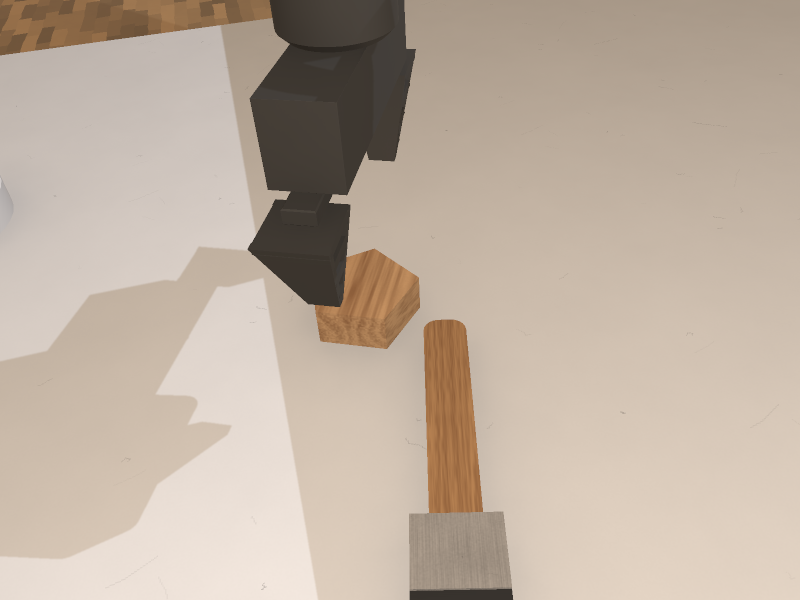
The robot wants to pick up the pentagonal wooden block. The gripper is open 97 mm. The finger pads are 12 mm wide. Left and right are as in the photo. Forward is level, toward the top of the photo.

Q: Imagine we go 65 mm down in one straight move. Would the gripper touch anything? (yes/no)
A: yes
